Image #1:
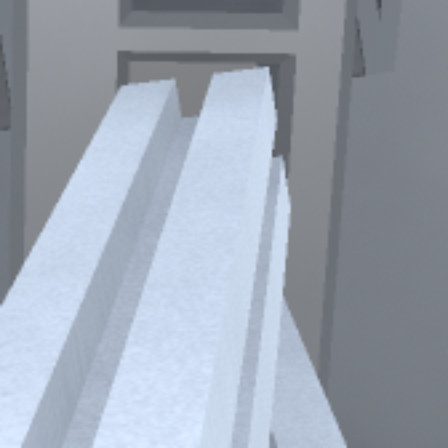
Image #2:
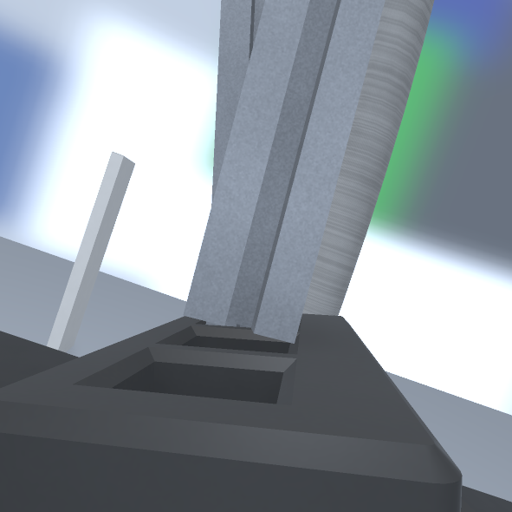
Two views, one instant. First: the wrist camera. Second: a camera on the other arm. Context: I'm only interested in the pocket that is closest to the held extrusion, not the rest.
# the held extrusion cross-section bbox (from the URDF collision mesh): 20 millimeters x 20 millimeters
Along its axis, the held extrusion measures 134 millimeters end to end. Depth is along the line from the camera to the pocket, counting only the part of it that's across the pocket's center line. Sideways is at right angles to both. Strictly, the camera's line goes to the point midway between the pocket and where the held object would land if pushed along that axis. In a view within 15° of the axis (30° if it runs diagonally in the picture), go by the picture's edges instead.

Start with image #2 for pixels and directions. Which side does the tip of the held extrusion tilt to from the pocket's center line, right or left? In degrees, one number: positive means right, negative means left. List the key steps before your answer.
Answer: Tip at (236, 320)
50 mm back along its center line: (301, 71)
If it were straight, that would be at (248, 66)
The difference has a component of 53.3 px right
At about 5.12 px/mm, that's 53.3 / 5.12 = 10.4 mm
Its tail end leans asin(10.4 / 50) = 12° that way, so its tip points left
So: -12
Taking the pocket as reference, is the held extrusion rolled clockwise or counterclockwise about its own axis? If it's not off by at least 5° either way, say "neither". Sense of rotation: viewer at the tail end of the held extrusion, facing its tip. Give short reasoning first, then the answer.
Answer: Across its tip, its midline runs from (186, 307) to (285, 333)
Matched to the pocket, that would run from (188, 306) to (286, 334)
So it's rolled about 12° counterclockwise
So: Counterclockwise
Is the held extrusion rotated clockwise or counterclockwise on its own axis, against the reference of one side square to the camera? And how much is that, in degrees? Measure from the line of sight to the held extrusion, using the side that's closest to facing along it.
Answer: Counterclockwise, 5°
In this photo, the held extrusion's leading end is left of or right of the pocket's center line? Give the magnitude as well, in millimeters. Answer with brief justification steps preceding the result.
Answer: Tip at (236, 320), pocket at (235, 337)
Gap along the axis ≈ 3.3 mm
Pushed straight in, it lands at (235, 337)
Its miss has a component of 0.0 px left
Scale that way ≈ 5.11 px/mm
Offset = 0.0 / 5.11 = 0.0 mm
So: 0.0 mm
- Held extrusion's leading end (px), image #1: (205, 146)
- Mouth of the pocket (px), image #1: (202, 138)
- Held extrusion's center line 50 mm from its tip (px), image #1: (161, 299)
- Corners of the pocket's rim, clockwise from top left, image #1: (130, 64), (282, 67), (272, 209), (125, 206)
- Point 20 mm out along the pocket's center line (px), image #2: (240, 235)
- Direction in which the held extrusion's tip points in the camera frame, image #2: [-0.25, 0.97, 0.01]
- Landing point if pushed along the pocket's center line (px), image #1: (202, 138)
